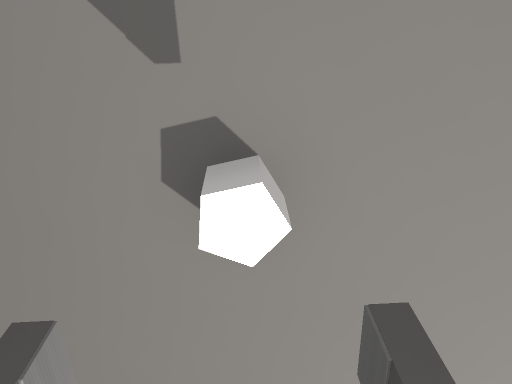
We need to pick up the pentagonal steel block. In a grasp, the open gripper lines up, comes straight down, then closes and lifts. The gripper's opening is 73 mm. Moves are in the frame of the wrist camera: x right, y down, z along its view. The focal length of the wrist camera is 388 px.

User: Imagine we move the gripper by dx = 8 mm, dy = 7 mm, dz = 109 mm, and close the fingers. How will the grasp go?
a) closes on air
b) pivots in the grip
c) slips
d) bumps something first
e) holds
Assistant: a

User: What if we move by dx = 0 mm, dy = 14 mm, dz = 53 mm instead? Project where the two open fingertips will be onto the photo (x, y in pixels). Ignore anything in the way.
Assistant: [134, 334] and [323, 324]
